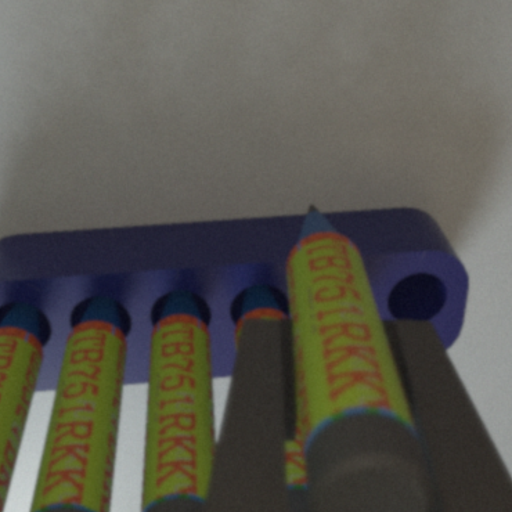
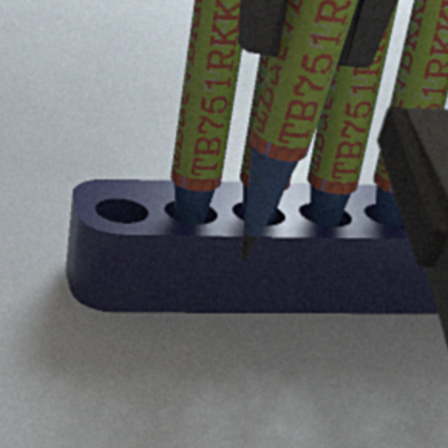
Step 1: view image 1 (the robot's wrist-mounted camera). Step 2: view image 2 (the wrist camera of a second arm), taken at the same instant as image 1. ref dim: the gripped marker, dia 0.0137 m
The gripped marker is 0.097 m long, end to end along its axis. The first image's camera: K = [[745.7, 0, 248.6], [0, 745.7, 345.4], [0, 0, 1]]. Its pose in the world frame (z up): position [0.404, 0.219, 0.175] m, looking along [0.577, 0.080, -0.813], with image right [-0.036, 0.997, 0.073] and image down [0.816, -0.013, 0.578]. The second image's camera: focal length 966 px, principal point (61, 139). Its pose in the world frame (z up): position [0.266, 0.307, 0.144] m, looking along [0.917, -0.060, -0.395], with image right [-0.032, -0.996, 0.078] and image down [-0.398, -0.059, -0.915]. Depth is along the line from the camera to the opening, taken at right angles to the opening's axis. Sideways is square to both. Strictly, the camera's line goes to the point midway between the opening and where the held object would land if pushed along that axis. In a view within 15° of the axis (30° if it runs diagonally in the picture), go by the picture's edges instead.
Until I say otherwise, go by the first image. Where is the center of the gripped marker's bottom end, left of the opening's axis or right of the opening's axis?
Left
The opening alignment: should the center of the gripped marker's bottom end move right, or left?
Right
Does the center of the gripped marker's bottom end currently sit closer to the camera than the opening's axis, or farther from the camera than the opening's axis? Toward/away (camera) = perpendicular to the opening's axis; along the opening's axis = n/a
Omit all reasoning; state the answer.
Closer
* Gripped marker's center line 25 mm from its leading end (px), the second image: (270, 173)
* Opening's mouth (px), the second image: (121, 210)
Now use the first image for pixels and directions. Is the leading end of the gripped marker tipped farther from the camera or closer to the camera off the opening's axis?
Farther
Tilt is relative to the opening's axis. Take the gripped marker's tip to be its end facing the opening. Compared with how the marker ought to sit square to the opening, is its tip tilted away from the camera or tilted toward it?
Away from the camera
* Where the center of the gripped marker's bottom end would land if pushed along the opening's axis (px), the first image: (311, 205)
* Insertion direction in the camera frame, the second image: [-0.08, 0.92, 0.39]
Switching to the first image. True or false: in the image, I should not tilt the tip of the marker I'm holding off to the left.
False
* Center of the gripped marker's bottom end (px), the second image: (243, 259)
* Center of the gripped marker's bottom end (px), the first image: (312, 207)
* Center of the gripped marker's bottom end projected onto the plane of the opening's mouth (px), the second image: (242, 263)
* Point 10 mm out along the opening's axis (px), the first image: (428, 321)
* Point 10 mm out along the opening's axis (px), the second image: (125, 177)
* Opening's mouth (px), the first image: (417, 299)
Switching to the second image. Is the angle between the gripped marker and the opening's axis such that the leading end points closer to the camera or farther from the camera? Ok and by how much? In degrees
4° farther
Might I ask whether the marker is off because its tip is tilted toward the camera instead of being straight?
No
